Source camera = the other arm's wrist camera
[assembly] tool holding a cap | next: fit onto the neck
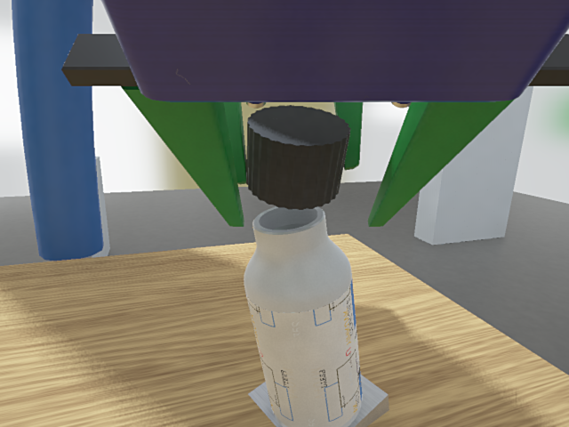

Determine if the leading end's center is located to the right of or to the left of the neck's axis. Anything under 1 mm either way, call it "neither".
right
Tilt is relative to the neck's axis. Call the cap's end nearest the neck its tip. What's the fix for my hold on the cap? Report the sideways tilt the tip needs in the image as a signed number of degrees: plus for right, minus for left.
12.0°
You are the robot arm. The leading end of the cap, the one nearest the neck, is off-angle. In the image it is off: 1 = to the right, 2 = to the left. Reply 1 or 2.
2
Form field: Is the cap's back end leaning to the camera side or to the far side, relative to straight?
The back end leans 14.1° to the camera side.
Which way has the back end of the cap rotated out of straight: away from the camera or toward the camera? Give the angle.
Toward the camera, 14.1°
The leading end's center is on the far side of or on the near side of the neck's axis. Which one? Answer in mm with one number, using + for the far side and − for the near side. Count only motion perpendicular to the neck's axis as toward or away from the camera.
-2.8
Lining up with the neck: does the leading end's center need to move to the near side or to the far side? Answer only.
far side
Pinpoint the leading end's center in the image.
[292, 182]
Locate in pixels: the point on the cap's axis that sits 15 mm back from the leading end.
[295, 154]
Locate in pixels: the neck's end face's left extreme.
[253, 221]
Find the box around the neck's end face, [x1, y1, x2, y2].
[253, 203, 323, 232]
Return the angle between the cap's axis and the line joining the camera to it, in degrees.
59.1
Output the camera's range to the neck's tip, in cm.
17.8 cm
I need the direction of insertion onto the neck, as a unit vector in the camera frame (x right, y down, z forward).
[0.14, 0.91, 0.38]
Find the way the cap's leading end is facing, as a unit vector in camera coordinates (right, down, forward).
[-0.08, 0.81, 0.59]
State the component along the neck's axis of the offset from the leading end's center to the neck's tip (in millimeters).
17.9
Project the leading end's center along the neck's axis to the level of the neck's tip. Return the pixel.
[297, 217]
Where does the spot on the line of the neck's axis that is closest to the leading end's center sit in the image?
[283, 182]
